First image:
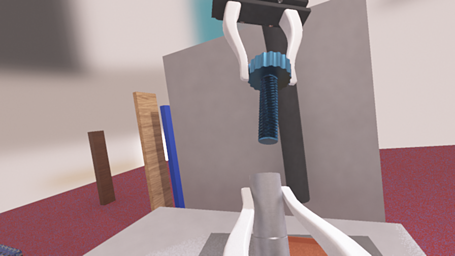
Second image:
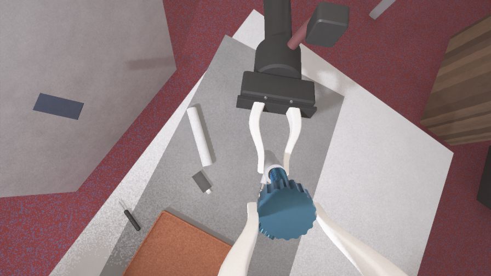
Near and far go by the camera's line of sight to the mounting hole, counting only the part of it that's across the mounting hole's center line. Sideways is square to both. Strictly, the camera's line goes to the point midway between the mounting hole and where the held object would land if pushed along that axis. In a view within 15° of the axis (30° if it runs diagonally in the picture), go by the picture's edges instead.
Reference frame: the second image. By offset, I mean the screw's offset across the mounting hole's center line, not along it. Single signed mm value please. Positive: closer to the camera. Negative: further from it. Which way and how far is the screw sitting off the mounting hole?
9.3
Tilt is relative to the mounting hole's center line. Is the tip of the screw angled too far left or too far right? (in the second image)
Too far right
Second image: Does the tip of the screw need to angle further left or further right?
Further left
